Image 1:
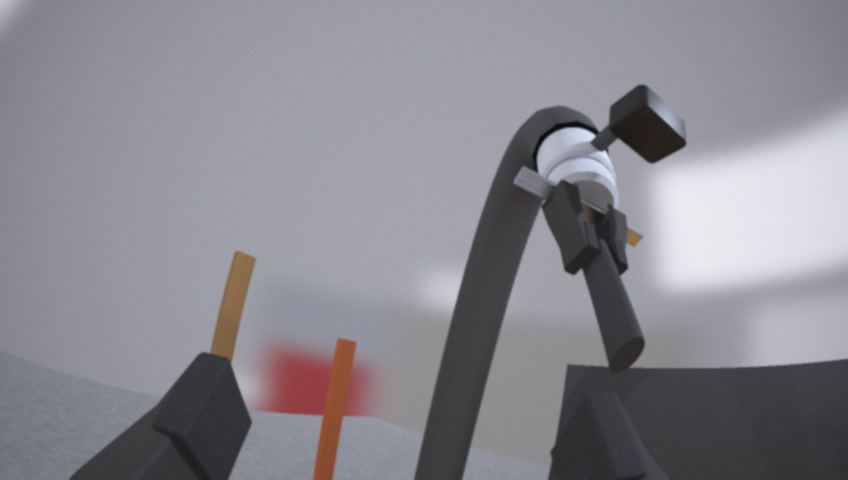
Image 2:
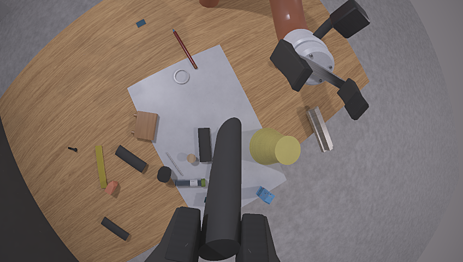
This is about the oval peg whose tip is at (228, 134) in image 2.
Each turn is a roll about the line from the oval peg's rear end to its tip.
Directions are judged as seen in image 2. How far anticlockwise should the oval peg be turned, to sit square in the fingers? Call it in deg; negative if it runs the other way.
17
